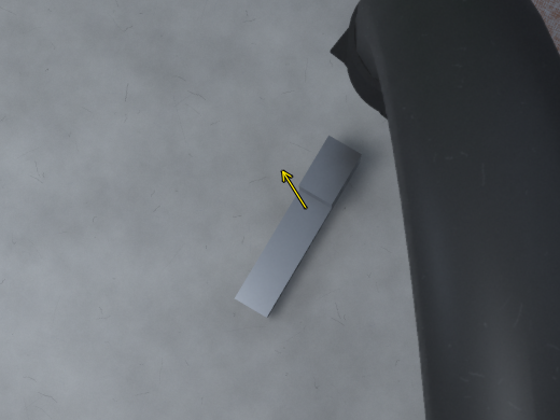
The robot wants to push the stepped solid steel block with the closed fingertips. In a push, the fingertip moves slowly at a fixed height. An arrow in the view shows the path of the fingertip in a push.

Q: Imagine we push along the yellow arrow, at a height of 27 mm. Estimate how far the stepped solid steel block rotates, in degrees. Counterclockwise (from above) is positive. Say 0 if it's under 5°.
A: 0
